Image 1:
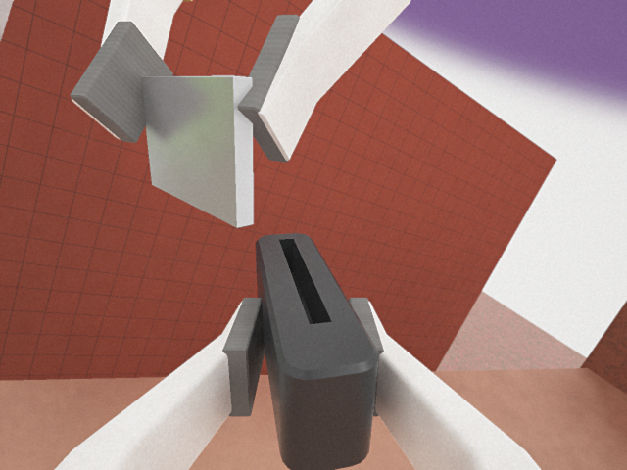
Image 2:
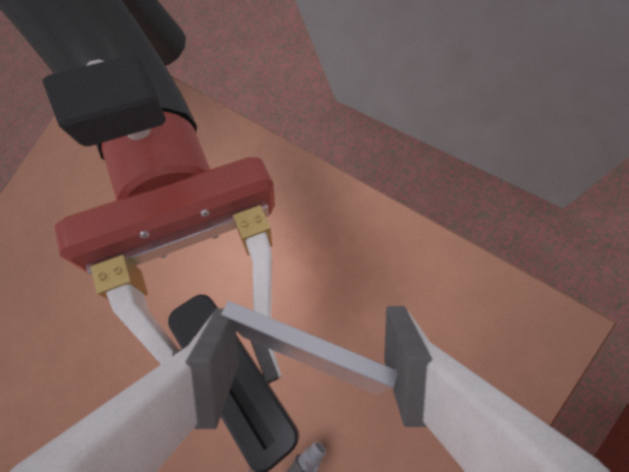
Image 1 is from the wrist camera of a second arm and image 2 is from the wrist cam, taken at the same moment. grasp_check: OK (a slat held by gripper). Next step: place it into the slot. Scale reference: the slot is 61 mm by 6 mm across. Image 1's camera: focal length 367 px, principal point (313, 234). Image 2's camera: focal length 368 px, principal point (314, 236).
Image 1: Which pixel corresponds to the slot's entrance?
(299, 271)
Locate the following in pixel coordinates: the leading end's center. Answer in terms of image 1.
(195, 202)
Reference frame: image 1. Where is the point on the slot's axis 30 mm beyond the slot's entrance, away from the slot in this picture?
(300, 184)
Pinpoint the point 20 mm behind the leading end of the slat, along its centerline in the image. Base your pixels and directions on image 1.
(191, 140)
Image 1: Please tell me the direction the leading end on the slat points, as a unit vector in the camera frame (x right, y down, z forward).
[-0.05, 0.94, 0.35]
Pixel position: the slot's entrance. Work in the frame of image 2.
(232, 384)
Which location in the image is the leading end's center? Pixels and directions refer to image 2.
(309, 358)
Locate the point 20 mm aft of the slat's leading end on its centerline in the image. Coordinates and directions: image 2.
(308, 351)
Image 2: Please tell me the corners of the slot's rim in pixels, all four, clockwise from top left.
(194, 335), (205, 327), (275, 440), (264, 450)
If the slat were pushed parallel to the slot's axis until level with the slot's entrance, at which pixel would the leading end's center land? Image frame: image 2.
(309, 366)
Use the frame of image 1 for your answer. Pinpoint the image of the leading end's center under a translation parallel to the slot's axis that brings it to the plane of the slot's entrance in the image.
(201, 261)
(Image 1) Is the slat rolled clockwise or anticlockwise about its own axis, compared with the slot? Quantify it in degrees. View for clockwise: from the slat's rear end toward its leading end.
31° anticlockwise
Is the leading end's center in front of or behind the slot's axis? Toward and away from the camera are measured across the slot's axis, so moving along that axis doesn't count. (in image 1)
Behind
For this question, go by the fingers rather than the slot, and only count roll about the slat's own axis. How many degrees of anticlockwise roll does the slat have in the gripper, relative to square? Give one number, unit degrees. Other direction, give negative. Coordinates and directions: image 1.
-23
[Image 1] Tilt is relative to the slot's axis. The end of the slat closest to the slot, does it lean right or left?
It leans left.
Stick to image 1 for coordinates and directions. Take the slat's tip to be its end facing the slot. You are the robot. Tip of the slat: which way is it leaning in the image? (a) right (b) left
b
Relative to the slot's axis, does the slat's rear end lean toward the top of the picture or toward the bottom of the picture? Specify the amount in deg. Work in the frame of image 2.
1° down
